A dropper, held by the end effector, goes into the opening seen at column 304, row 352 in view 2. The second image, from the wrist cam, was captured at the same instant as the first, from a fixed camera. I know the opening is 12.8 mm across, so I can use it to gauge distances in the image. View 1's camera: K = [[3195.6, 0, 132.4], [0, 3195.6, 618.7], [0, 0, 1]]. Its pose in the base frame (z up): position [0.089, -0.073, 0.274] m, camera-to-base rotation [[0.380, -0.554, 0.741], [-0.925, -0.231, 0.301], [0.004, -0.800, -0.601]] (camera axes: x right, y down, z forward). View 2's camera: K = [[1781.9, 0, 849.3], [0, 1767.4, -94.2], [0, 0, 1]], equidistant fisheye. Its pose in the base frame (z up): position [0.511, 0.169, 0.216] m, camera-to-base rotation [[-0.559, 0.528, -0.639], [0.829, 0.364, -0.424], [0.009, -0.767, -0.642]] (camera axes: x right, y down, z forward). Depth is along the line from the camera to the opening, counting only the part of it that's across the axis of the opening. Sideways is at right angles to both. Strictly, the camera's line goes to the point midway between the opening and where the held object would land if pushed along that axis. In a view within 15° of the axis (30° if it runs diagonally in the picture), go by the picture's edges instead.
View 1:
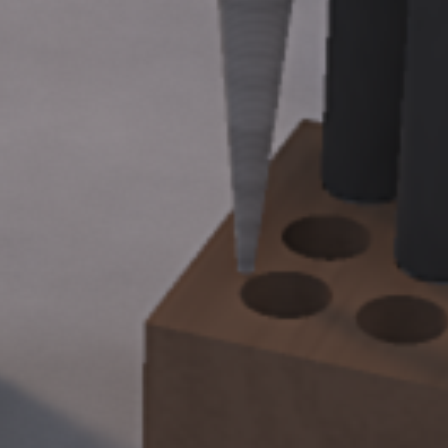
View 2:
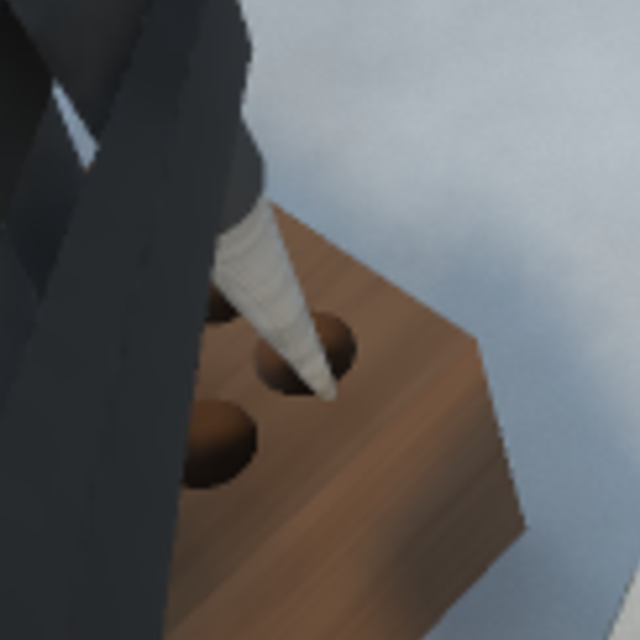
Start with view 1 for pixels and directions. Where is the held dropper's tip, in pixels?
[245, 270]
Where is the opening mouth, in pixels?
[286, 294]
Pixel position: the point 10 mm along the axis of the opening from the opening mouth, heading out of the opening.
[288, 231]
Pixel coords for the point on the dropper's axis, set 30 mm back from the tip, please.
[252, 61]
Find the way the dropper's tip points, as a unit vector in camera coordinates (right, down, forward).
[-0.02, 0.88, 0.47]
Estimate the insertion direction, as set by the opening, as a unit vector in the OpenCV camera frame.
[0.00, 0.80, 0.60]
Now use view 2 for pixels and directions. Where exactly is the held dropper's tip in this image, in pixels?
[328, 391]
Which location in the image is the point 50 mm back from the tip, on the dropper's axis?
[185, 157]
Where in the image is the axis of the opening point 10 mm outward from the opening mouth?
[285, 302]
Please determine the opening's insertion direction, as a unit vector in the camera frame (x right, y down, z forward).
[-0.01, 0.77, 0.64]
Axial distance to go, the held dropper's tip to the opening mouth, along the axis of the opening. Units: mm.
1 mm
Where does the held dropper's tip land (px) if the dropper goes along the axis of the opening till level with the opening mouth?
[329, 395]
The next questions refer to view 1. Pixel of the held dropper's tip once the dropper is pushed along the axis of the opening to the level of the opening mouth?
[245, 275]
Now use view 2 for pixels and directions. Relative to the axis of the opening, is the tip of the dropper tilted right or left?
Right
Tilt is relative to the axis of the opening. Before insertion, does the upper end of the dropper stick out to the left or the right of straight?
left
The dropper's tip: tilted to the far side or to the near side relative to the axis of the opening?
Far side
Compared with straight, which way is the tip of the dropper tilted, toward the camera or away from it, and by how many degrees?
Away from the camera, 6.6°
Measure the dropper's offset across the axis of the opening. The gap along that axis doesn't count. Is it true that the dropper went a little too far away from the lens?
No
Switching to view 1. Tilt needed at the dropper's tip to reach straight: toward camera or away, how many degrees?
Away, 9.0°
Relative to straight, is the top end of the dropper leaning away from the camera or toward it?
It leans 9.0 degrees away from the camera.
